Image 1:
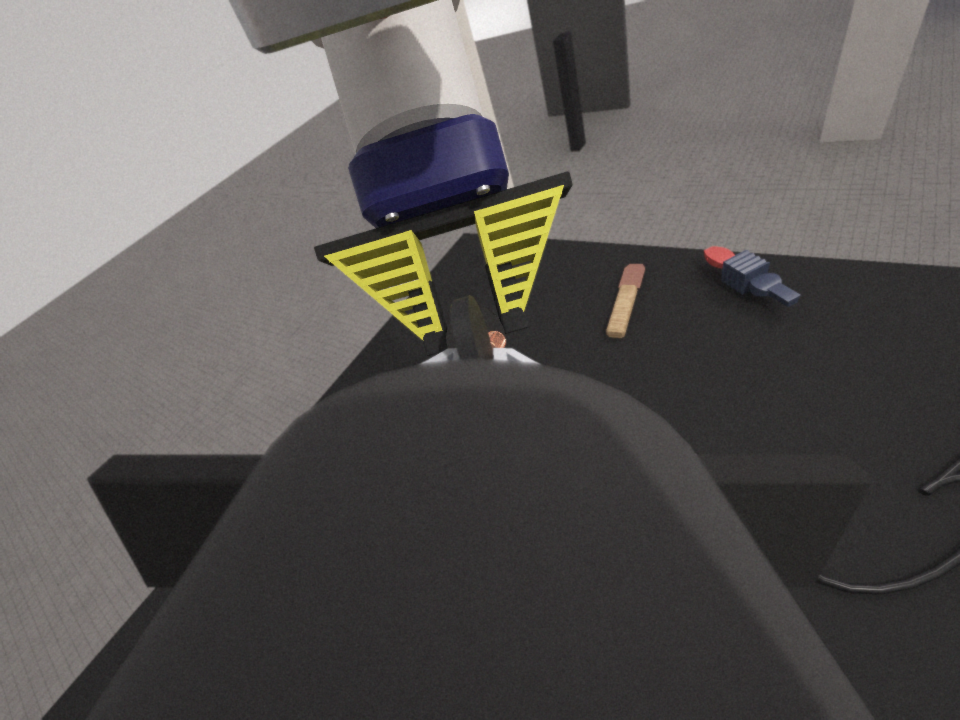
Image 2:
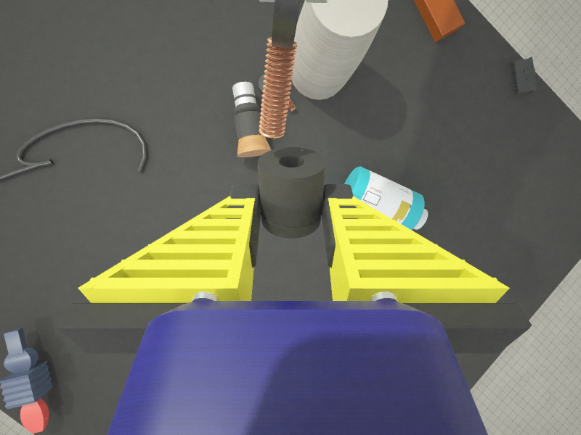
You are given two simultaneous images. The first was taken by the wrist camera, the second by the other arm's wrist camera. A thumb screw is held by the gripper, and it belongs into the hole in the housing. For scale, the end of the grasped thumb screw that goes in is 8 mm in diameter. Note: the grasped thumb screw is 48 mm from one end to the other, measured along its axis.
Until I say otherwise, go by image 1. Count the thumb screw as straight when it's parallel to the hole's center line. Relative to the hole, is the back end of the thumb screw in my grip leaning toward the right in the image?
No
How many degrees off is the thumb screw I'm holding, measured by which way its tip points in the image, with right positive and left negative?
9°
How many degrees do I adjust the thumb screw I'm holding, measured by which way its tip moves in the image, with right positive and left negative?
-9°
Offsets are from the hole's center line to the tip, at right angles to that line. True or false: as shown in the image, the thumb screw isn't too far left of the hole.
True
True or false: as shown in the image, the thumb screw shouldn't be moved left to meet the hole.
False
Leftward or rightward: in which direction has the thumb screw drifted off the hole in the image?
Rightward
